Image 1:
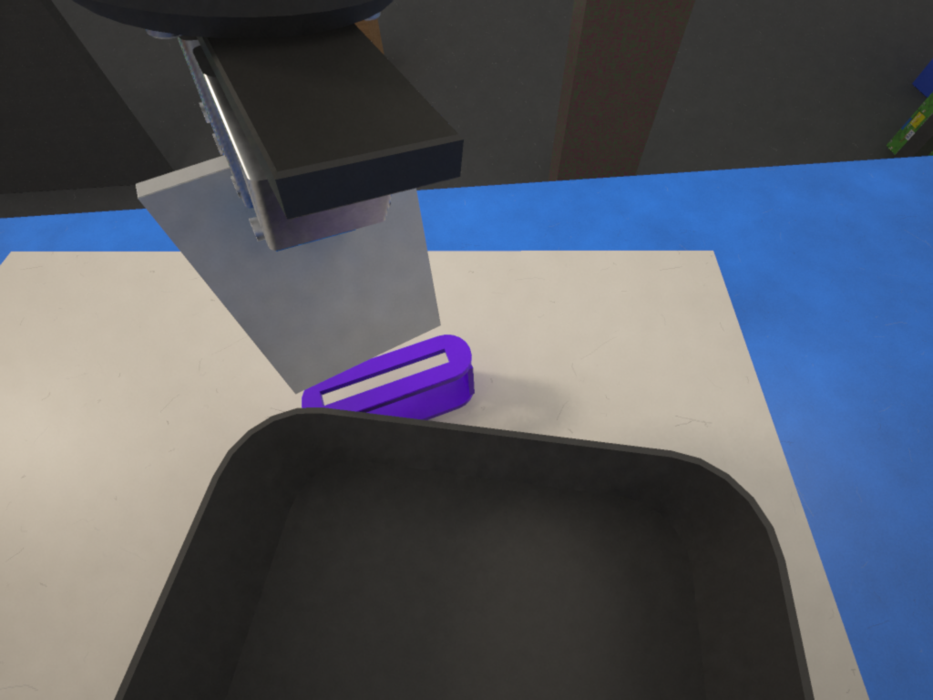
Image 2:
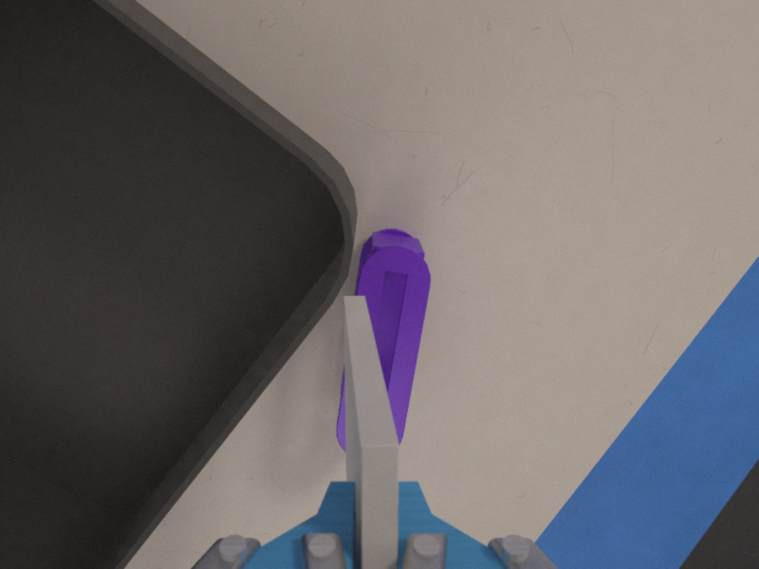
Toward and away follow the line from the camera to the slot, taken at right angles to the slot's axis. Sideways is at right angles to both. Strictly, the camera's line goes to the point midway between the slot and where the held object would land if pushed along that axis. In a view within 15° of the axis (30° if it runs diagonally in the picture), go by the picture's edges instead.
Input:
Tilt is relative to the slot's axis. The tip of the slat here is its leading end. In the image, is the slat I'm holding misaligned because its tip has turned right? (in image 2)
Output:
No

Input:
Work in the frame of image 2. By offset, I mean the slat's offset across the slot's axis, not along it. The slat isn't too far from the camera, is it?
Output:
No, it isn't.

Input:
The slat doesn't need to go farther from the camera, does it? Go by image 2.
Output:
Yes, it does.

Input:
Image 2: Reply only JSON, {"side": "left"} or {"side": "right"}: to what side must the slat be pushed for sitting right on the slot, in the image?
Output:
{"side": "right"}

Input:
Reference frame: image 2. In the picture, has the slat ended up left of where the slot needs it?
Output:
Yes

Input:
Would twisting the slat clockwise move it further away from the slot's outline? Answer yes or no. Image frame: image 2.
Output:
No
